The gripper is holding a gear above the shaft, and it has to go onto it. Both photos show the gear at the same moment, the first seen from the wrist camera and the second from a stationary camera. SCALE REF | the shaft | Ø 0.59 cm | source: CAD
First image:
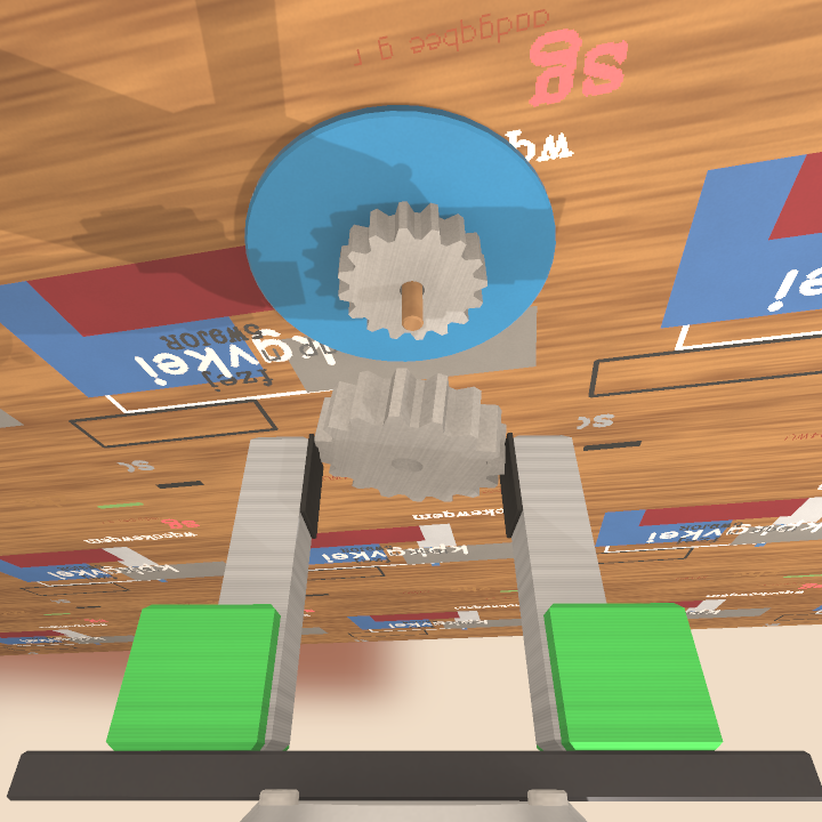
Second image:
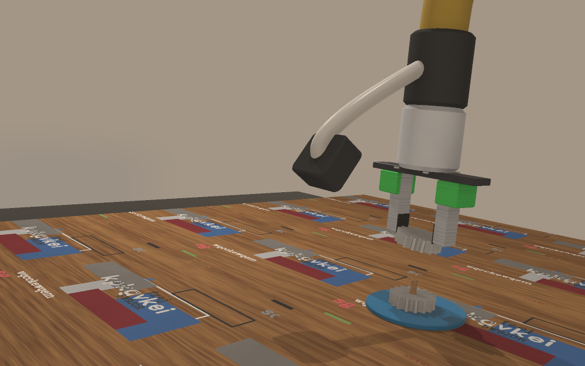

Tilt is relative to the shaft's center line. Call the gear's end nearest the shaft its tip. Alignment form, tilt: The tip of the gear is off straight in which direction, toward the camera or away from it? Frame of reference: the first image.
The tip is off straight by 3° toward the camera.
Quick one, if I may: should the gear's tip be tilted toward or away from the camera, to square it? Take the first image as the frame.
Away
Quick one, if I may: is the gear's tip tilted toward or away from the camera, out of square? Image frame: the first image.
Toward
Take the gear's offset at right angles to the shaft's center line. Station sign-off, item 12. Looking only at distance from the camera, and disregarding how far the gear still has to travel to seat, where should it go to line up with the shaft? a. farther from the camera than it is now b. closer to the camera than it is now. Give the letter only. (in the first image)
a
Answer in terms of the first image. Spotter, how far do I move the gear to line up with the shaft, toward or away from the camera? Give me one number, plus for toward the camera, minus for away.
-1.8 mm
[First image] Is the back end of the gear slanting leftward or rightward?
It slants leftward.
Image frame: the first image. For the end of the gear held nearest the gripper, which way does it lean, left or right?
left
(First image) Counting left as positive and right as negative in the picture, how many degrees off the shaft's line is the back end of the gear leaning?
8°
